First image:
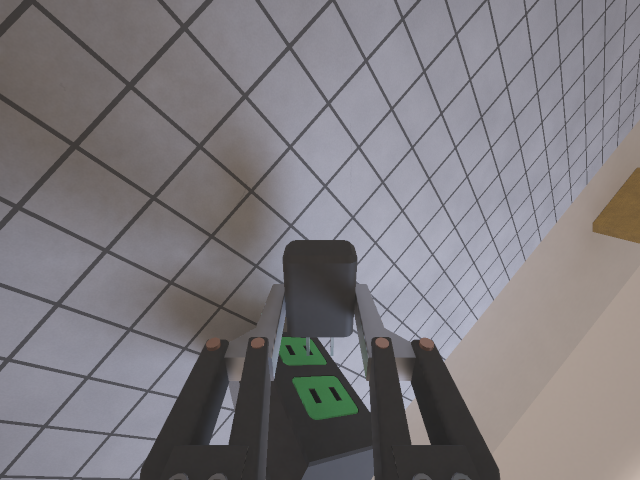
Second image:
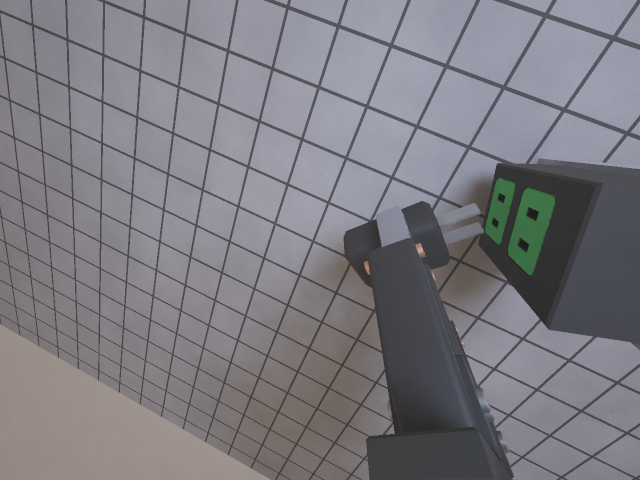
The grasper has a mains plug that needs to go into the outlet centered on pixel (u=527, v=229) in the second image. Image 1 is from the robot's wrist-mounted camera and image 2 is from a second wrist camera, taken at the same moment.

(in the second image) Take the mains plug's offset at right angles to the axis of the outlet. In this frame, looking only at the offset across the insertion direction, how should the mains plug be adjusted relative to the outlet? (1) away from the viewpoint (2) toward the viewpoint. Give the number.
2
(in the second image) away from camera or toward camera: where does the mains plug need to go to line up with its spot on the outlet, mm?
toward camera, 15 mm
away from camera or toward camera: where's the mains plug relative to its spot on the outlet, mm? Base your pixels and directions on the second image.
away from camera, 15 mm
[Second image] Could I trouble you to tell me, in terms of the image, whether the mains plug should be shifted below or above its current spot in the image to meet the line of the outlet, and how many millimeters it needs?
Below, 4 mm
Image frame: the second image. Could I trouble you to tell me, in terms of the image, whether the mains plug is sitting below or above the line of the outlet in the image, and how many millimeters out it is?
Above, 4 mm
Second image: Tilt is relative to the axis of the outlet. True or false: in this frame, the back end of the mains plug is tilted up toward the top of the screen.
False
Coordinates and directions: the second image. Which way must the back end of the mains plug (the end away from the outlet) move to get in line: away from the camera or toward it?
Toward it
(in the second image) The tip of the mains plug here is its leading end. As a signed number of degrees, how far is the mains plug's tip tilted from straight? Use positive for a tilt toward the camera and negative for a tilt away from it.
+6.4°
